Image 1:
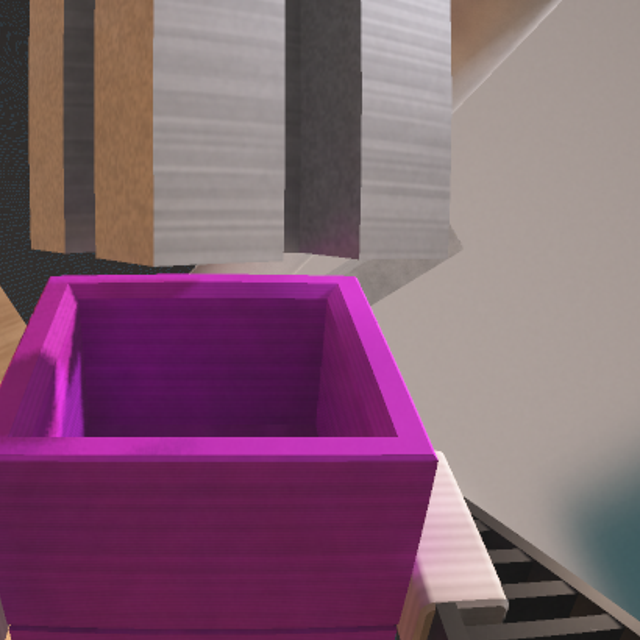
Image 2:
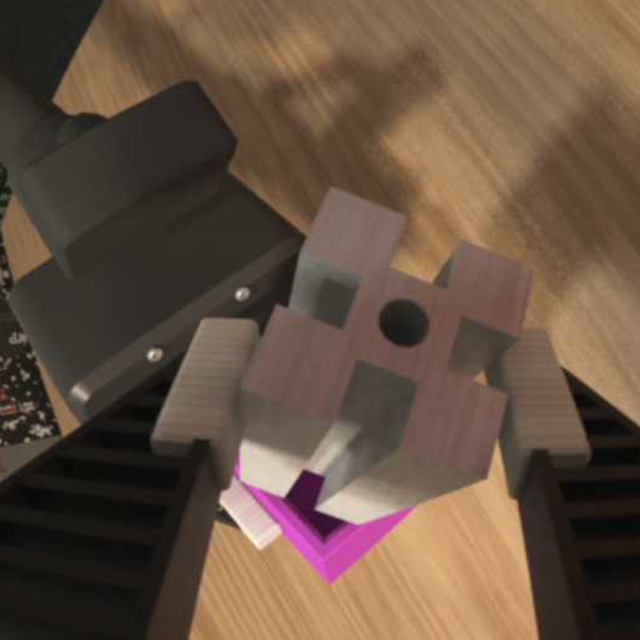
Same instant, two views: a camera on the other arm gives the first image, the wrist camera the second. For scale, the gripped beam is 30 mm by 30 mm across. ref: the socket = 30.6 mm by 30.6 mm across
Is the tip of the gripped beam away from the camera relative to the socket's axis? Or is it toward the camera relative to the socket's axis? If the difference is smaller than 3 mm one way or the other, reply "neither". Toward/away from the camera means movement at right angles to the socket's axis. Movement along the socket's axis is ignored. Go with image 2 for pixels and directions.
neither

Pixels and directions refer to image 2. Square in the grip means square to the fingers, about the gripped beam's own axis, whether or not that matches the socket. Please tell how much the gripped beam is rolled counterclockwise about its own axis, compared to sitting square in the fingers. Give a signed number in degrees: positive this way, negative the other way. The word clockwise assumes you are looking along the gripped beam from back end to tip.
-16.3

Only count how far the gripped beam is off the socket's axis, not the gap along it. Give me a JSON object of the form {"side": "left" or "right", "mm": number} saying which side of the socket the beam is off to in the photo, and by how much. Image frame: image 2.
{"side": "left", "mm": 1.8}

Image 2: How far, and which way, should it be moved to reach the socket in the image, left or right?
1.8 mm right

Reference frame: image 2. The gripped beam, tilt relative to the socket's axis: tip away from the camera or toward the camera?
Away

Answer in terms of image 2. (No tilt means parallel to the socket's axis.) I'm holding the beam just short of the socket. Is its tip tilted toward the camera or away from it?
Away from the camera.

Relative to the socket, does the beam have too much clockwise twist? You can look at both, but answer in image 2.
No.

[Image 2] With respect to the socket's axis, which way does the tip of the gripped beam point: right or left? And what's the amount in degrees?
Left, 9.3°

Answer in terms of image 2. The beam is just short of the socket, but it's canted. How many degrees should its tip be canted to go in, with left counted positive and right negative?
-9.3°
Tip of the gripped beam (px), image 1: [225, 249]
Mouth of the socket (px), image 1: [202, 344]
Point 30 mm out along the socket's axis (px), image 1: [202, 47]
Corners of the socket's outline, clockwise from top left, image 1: [77, 287], [327, 287], [378, 427], [27, 427]
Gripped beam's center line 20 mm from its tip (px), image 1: [226, 46]
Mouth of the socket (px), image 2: [328, 457]
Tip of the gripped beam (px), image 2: [319, 446]
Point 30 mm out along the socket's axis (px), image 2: [321, 403]
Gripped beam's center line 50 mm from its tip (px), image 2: [359, 388]
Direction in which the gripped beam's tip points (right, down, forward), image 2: [-0.21, 0.41, 0.89]
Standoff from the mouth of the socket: 10.5 mm
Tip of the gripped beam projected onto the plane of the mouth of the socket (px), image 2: [322, 462]
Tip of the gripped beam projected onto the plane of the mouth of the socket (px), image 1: [224, 344]
